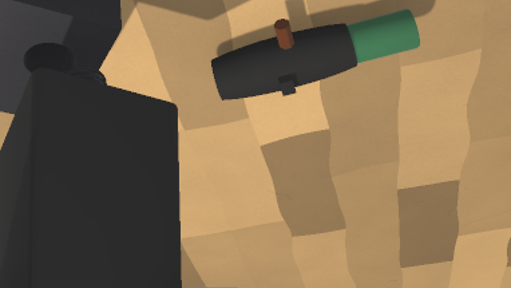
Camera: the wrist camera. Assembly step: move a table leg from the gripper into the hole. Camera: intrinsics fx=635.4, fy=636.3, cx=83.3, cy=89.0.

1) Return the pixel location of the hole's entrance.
(49, 61)
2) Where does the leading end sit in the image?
(83, 82)
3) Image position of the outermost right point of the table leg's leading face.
(106, 83)
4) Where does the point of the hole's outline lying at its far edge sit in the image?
(49, 78)
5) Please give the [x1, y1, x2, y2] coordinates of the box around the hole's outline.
[23, 42, 75, 78]
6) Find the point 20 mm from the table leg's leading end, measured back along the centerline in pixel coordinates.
(83, 155)
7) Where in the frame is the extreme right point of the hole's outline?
(75, 61)
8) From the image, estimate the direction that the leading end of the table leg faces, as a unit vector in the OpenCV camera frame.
[0.00, -0.68, 0.73]
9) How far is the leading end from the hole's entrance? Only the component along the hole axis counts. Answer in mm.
5.2 mm
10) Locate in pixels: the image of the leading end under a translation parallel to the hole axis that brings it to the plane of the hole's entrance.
(83, 64)
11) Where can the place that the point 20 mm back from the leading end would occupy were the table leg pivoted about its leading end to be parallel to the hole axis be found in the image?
(83, 162)
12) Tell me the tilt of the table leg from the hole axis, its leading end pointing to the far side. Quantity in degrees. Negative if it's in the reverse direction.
7
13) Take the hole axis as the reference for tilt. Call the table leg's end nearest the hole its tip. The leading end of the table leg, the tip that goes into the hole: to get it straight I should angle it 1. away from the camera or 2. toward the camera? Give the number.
2
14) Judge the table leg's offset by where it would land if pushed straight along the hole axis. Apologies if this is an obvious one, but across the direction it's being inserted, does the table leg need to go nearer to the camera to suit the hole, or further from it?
nearer
